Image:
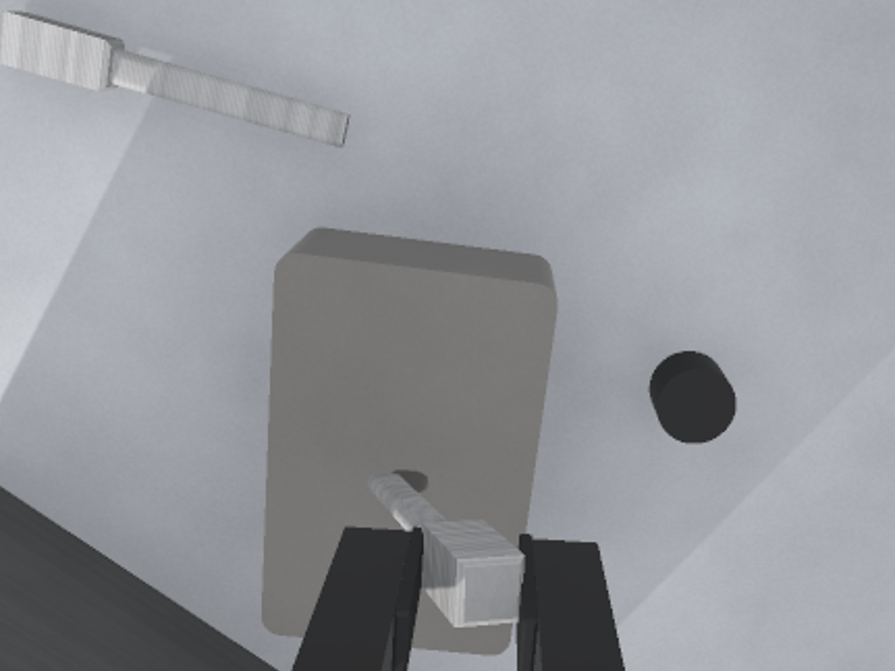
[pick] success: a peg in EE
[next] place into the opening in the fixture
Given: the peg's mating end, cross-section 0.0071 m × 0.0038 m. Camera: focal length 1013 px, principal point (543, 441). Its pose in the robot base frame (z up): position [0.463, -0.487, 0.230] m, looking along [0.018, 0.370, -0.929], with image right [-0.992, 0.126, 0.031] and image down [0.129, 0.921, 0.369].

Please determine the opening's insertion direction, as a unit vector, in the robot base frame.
[0.00, 0.00, -1.00]

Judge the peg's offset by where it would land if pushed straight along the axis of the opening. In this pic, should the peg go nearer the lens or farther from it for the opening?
Farther

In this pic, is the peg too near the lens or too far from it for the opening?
Too near

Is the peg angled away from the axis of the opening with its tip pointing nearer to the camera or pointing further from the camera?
Further

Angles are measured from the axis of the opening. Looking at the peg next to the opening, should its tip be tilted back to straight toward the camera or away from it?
Its tip should be tilted back toward the camera.

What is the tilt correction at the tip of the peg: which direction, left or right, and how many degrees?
Right, 16°

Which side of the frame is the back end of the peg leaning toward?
Right

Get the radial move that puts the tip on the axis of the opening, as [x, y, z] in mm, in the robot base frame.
[-2.9, 4.9, 0.0]

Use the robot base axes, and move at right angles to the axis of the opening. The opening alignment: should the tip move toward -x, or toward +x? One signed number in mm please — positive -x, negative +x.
2.9
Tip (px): (385, 482)
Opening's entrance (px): (408, 482)
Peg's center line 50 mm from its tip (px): (454, 554)
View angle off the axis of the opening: 25°
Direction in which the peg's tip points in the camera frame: [-0.36, -0.19, 0.91]
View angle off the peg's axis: 18°
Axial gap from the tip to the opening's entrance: 10.3 mm
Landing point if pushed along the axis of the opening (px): (390, 462)
